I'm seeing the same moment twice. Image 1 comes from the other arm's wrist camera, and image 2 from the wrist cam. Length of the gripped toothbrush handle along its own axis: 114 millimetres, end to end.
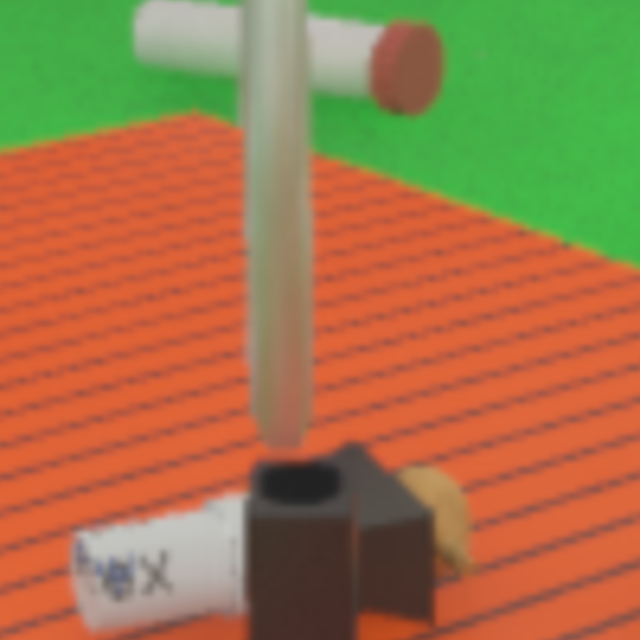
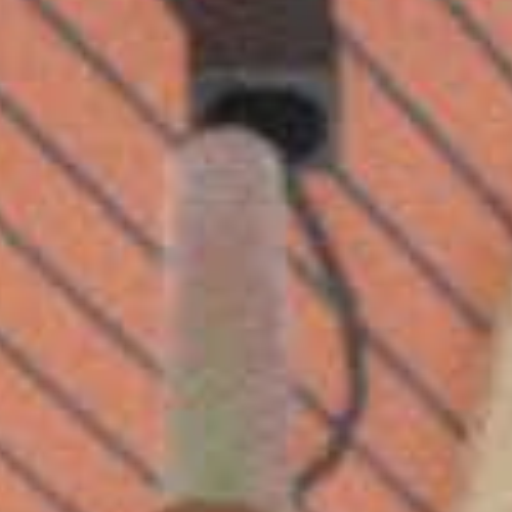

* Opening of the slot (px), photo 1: [300, 483]
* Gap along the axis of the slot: 6.3 mm
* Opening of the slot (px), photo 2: [263, 128]
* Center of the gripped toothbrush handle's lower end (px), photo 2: [224, 148]
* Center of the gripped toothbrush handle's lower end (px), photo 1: [282, 440]
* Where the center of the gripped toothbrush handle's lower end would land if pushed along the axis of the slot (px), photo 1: [283, 496]
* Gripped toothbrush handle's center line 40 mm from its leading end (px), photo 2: [226, 426]
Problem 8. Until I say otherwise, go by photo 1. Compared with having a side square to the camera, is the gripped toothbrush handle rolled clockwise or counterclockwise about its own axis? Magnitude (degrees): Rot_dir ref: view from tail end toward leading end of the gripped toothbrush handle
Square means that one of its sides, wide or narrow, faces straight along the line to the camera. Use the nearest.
Unclear from this view: somewhere between 14° clockwise and 17° counterclockwise. I'd look again from closer, or from another side.
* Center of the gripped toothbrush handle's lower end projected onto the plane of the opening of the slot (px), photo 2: [224, 113]
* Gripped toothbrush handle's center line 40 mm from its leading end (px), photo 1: [274, 61]
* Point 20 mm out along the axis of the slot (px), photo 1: [297, 303]
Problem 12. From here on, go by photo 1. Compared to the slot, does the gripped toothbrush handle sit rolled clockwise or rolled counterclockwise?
Counterclockwise
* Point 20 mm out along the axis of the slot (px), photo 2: [267, 248]
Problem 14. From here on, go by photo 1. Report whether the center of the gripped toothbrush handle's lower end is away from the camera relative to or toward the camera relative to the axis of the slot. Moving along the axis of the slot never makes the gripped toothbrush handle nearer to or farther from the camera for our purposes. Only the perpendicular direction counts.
Toward
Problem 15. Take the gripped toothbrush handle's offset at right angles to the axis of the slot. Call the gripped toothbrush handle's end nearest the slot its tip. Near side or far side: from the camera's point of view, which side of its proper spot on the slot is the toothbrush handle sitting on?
Near side
